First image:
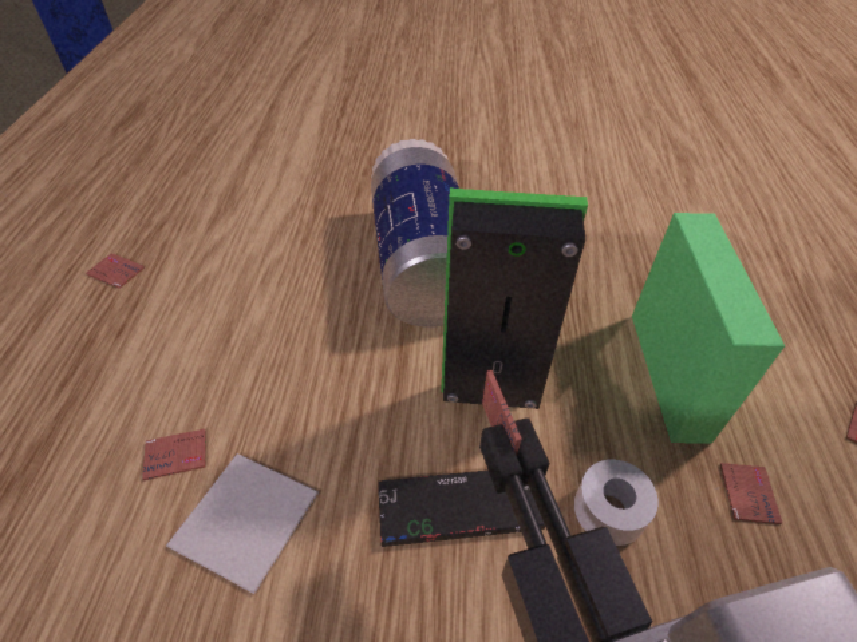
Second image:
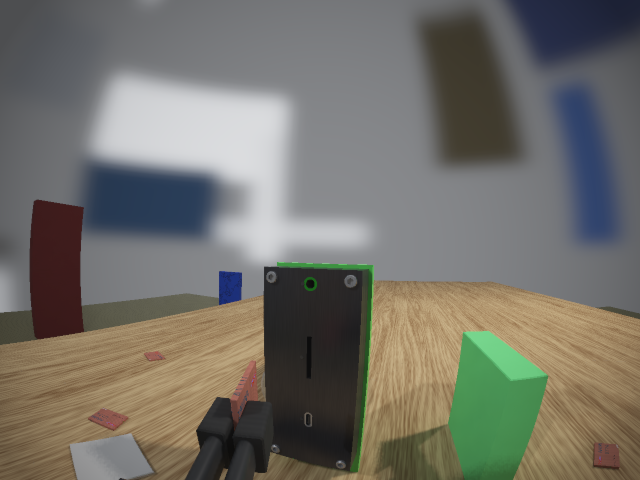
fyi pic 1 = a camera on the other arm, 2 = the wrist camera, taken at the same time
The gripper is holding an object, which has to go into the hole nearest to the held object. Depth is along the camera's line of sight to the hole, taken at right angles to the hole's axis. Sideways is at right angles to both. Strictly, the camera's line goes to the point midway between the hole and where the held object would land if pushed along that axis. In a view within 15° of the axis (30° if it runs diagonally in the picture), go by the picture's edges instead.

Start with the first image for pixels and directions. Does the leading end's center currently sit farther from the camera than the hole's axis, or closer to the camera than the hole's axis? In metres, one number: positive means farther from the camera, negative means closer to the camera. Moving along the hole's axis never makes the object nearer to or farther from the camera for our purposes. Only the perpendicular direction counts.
-0.001
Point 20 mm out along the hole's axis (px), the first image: [505, 348]
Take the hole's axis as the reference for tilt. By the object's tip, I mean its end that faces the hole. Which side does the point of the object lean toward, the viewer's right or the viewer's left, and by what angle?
The viewer's left, 21°
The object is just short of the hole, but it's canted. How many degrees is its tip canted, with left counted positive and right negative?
+21°
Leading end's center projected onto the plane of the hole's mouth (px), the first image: [489, 313]
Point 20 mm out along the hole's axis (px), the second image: [293, 371]
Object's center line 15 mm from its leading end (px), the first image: [499, 417]
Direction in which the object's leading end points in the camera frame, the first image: [-0.28, -0.73, 0.62]
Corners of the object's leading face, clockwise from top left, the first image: [487, 371], [491, 370], [486, 402], [482, 403]
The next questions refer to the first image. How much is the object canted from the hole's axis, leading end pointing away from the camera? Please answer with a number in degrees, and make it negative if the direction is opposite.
-3
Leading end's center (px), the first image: [486, 387]
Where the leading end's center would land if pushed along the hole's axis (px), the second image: [295, 356]
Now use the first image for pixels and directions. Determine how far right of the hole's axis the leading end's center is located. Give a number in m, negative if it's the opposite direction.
-0.008
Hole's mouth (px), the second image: [309, 358]
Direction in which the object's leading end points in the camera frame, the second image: [-0.05, 0.02, 1.00]
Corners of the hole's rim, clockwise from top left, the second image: [306, 336], [311, 336], [311, 379], [306, 378]
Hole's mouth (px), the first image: [506, 315]
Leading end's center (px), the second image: [254, 386]
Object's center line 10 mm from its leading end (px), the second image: [250, 398]
